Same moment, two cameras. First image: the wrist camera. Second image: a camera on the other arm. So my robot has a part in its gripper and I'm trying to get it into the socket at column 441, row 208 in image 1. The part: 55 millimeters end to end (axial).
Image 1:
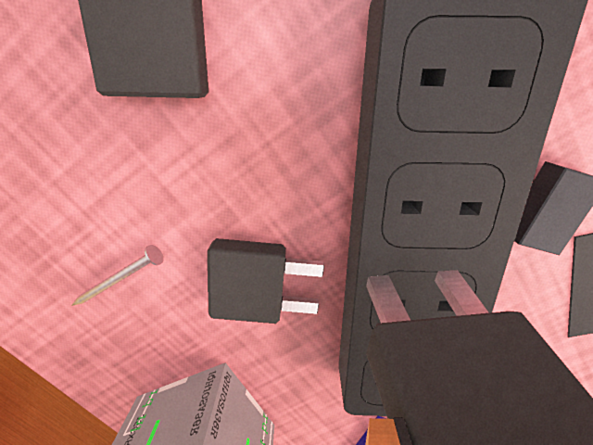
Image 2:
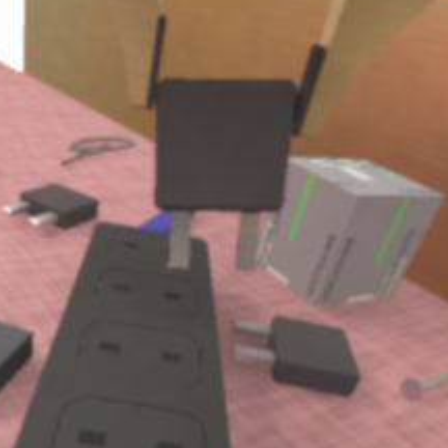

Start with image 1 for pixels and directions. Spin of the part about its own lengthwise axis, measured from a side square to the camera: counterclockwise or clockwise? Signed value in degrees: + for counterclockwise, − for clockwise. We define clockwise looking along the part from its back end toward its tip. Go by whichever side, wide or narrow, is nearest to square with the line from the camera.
-32
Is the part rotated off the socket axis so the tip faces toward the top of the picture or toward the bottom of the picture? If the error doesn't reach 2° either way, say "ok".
up
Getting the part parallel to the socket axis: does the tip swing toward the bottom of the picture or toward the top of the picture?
down
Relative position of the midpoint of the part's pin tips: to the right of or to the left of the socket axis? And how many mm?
left, 18.7 mm
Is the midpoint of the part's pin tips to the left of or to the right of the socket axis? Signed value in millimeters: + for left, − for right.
+18.7
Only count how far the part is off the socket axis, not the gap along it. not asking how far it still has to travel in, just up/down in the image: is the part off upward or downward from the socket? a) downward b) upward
a
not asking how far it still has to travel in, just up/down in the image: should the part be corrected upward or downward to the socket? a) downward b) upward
b
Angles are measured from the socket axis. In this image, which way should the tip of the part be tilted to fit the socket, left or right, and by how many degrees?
Right, 8 degrees
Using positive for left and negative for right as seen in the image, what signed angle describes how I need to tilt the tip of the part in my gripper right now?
-8°
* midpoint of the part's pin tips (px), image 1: (411, 276)
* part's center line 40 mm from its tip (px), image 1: (488, 414)
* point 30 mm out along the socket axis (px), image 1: (480, 244)
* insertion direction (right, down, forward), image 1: [0.02, -0.40, 0.92]
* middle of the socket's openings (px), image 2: (141, 352)
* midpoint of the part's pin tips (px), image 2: (211, 268)
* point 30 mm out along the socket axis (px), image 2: (155, 275)
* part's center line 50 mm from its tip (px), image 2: (224, 98)
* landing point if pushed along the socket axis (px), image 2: (192, 342)
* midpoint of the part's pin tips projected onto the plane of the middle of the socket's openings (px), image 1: (388, 234)
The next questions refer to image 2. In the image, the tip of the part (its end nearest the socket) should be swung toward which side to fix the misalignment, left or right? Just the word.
left
